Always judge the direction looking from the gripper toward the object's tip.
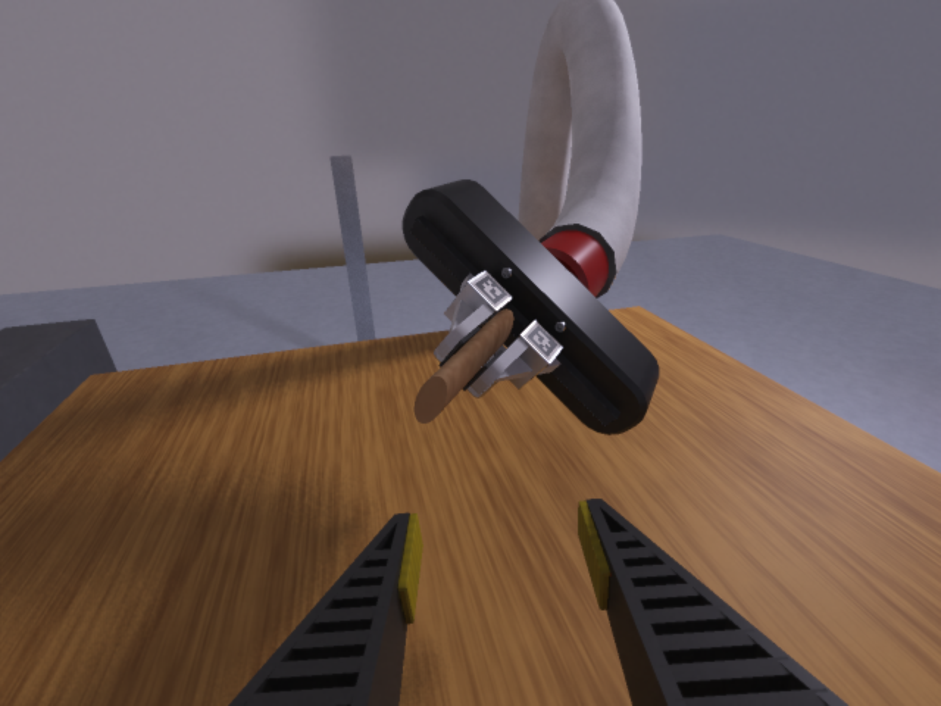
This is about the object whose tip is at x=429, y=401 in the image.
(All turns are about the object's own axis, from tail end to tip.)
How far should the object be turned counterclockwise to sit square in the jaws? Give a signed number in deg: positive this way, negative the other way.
9
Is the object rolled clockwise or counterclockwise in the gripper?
clockwise
